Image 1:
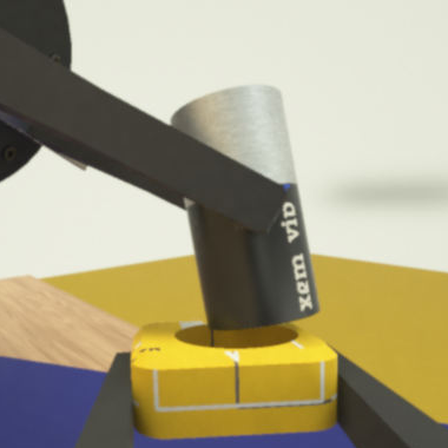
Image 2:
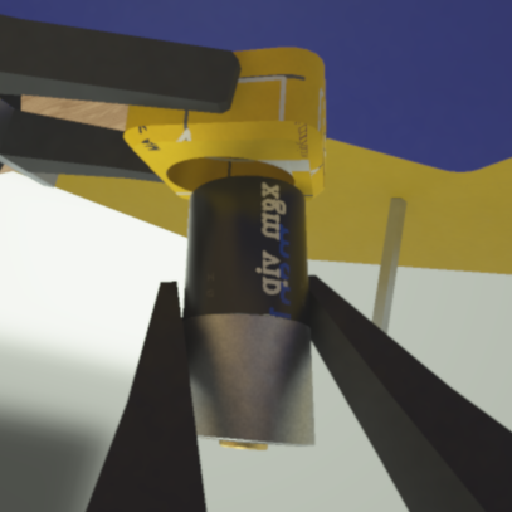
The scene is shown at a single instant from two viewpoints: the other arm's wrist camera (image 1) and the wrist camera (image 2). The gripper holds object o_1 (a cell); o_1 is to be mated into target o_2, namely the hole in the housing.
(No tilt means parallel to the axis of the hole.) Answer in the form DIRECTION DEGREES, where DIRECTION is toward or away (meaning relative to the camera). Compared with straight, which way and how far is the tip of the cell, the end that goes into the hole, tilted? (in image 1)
toward 3
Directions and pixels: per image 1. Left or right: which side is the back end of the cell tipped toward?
Left
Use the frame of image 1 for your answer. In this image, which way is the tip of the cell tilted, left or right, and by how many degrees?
Right, 9 degrees
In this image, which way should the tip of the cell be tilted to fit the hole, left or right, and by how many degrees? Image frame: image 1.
Left, 9 degrees
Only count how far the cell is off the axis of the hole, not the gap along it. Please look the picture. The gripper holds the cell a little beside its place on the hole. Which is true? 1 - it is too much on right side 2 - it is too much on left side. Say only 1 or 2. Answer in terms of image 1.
1
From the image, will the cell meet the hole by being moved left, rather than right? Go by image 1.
Yes
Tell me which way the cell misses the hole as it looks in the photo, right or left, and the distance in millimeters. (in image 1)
Right, 6 millimeters
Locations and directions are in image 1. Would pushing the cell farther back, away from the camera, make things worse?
Yes
